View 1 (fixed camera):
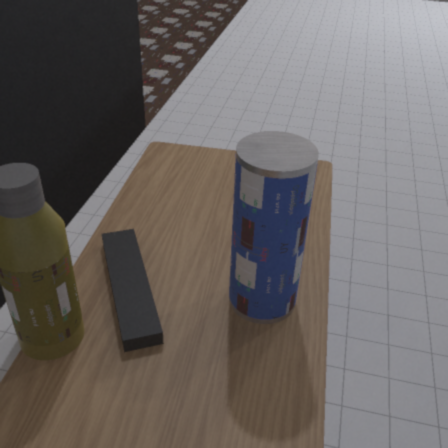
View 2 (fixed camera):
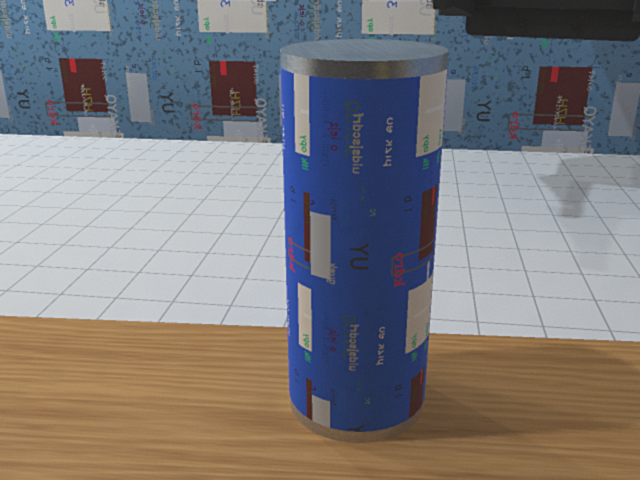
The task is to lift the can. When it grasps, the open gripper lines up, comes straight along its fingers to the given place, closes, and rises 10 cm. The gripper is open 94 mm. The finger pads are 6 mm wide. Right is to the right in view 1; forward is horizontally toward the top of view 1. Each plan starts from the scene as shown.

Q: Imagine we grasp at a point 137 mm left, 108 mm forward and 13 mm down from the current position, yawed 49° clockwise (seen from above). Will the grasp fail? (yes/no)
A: no

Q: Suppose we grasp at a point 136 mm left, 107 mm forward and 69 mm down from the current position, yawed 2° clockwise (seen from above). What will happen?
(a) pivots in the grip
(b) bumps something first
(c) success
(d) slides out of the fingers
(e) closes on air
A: c

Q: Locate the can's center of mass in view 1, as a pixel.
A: [268, 232]

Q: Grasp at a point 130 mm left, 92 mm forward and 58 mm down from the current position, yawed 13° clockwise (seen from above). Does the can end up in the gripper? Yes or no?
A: No

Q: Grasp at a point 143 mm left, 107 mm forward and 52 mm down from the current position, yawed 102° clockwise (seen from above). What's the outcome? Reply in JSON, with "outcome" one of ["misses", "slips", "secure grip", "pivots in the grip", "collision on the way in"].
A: {"outcome": "collision on the way in"}

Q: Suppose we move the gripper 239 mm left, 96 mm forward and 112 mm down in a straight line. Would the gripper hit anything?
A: Yes

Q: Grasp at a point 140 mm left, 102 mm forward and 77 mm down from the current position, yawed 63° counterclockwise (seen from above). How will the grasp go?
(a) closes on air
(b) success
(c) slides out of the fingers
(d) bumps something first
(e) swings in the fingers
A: b

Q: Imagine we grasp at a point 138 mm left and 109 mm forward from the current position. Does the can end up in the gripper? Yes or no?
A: No

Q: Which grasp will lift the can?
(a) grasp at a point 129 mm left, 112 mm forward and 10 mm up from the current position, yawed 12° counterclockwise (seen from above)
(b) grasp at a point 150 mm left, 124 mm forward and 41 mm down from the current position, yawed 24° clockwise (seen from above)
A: (b)

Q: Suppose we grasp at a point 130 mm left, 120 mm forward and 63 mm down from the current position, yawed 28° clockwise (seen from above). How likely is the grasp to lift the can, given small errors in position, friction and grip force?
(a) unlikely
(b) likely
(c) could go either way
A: b
